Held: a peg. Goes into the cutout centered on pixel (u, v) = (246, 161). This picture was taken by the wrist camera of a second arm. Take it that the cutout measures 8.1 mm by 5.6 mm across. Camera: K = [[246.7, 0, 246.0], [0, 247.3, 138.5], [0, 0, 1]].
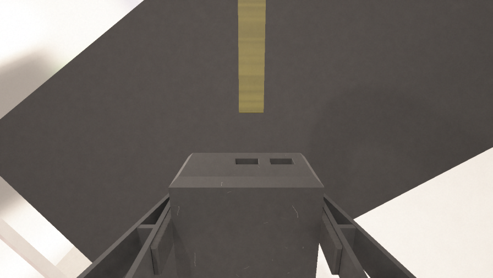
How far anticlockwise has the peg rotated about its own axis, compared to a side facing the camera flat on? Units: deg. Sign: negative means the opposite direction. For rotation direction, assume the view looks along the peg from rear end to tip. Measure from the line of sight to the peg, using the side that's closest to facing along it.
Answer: 2

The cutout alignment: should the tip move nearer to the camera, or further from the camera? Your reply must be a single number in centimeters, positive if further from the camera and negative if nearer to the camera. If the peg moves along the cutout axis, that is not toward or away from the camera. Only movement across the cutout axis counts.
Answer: 0.47

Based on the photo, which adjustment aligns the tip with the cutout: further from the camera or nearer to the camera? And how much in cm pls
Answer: 0.47 cm further
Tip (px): (251, 111)
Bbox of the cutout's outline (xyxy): [234, 158, 258, 164]
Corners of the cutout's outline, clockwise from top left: (235, 158), (258, 158), (258, 164), (234, 164)
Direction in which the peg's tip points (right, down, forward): [0.00, 0.96, 0.28]
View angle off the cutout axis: 69°
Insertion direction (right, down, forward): [0.00, 0.96, 0.28]
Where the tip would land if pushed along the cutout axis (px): (250, 166)
